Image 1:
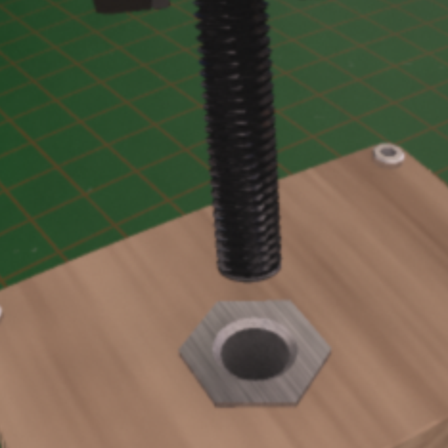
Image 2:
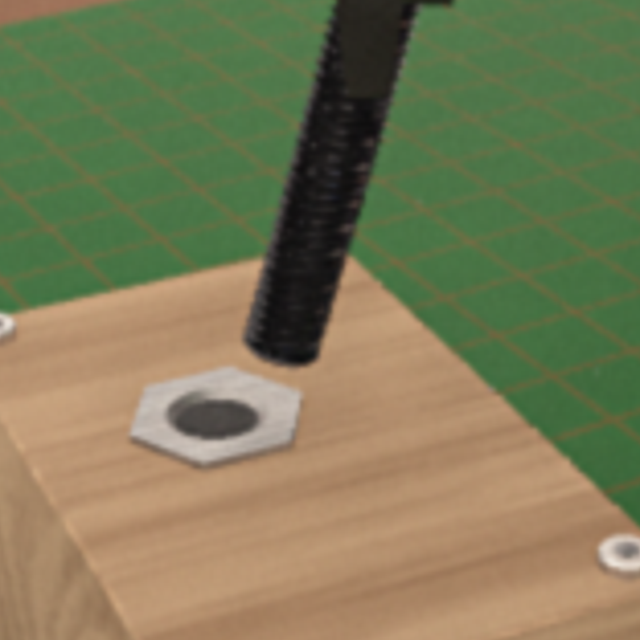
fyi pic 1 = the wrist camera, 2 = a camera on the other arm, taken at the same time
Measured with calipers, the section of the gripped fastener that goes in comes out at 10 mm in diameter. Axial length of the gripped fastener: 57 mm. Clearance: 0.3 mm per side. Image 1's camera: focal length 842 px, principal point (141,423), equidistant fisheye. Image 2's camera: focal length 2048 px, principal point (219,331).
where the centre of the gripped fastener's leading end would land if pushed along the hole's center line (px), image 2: (282,412)
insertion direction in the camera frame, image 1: [0.10, 0.58, 0.81]
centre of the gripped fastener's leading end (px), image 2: (280,348)
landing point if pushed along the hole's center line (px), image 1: (249,309)
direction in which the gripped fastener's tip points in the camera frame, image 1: [0.12, 0.77, 0.62]
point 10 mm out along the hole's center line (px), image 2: (213,343)
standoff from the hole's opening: 9.2 mm
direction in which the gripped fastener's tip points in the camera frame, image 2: [-0.22, 0.85, 0.47]
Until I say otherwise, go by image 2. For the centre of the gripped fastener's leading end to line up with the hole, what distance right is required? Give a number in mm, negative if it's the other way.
-8.2
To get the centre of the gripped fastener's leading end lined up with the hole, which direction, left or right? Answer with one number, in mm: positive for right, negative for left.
-8.2
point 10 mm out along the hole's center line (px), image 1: (255,303)
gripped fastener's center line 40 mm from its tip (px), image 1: (230,2)
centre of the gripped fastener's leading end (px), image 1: (249,267)
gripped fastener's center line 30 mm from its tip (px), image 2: (341,129)
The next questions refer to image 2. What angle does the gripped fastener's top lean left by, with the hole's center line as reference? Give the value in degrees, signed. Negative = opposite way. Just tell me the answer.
-16
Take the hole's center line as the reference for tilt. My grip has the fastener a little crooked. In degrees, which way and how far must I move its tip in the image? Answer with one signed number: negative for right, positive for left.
-16°
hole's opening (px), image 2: (216,412)
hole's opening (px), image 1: (255,348)
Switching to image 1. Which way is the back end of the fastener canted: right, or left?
It's canted left.
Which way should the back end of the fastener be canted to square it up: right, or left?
It should be canted right.
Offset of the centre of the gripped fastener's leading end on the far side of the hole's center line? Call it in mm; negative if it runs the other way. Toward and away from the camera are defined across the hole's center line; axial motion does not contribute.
8.1
